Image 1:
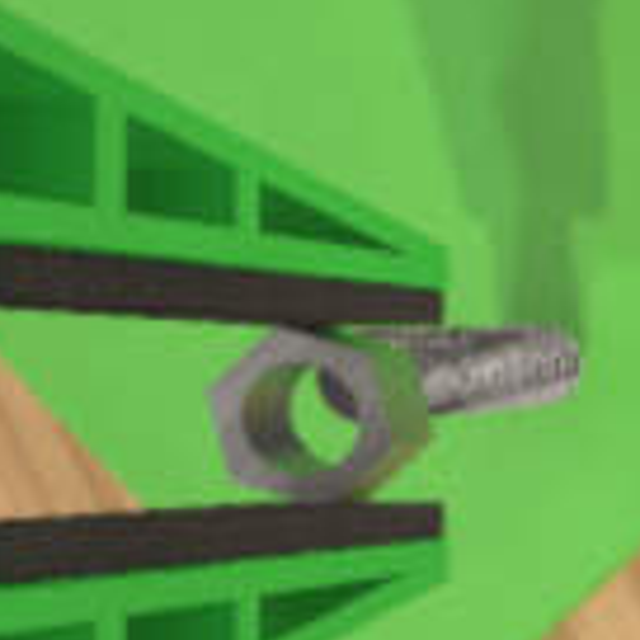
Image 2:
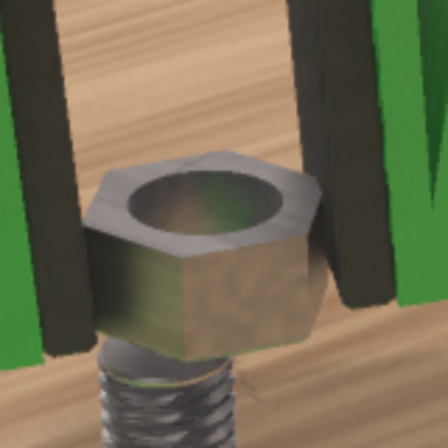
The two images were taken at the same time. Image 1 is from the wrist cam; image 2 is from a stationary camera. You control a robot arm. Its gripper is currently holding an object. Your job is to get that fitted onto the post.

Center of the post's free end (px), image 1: [361, 378]
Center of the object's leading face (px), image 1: [347, 411]
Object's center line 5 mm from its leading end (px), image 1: [301, 418]
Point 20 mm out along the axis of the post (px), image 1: [142, 394]
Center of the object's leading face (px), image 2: [208, 310]
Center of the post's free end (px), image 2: [164, 348]
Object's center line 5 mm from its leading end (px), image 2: [205, 204]
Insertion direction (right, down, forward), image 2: [0.03, 0.87, 0.49]
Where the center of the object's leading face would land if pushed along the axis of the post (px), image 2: [210, 343]
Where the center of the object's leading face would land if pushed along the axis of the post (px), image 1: [362, 410]
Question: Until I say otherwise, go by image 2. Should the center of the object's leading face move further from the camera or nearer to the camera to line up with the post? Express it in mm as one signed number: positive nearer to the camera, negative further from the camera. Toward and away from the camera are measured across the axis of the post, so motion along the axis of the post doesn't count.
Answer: 0.2
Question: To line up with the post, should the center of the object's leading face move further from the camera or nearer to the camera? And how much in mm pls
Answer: Nearer, 0.2 mm
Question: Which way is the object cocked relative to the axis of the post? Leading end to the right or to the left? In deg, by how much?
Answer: Left, 1°
